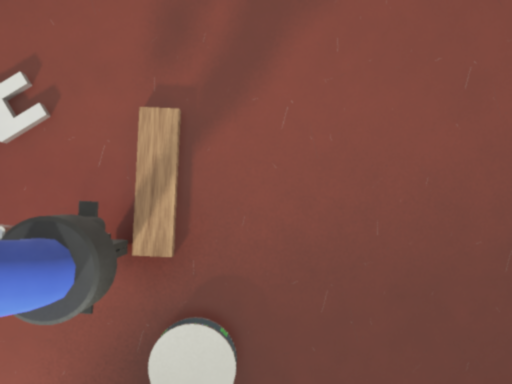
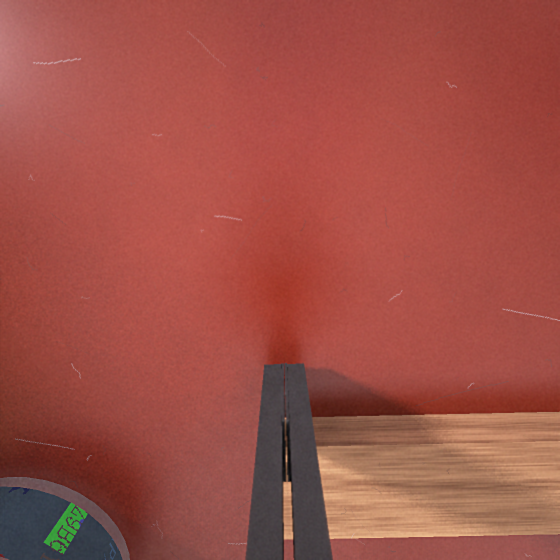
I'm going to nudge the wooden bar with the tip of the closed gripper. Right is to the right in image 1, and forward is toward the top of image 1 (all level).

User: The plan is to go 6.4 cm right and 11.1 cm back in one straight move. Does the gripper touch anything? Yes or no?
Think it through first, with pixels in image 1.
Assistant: Path of the gripper's tip: [118, 246] to [181, 355]
Height above the table: 0.6 cm to 0.6 cm
After 1.3 cm, a finger hits the wooden bar at [132, 252].
Answer: Yes
